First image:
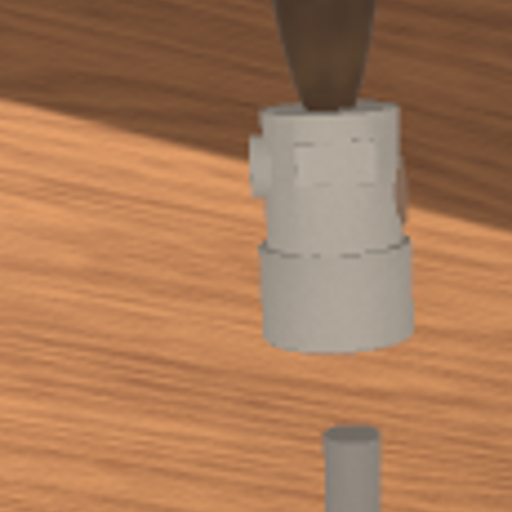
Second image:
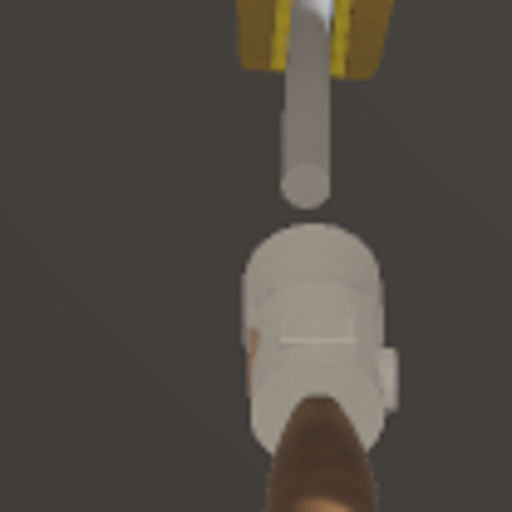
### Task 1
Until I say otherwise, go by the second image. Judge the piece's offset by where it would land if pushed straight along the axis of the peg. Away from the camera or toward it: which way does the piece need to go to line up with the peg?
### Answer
toward
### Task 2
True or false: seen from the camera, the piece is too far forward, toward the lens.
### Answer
False
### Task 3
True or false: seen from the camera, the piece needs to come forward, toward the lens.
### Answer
True
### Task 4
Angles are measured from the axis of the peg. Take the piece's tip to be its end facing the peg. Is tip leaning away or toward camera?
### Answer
toward
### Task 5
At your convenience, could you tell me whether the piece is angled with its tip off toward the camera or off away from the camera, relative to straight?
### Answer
Toward
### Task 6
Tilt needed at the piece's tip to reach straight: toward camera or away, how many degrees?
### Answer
Away, 3°
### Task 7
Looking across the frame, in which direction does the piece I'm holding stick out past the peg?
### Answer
To the right.
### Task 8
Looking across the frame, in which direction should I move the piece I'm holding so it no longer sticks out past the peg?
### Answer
To the left.
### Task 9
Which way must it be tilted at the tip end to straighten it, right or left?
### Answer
right
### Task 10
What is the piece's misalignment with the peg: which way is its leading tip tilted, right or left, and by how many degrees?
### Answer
Left, 2 degrees
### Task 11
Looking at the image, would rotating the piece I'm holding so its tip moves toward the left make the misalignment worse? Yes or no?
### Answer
Yes
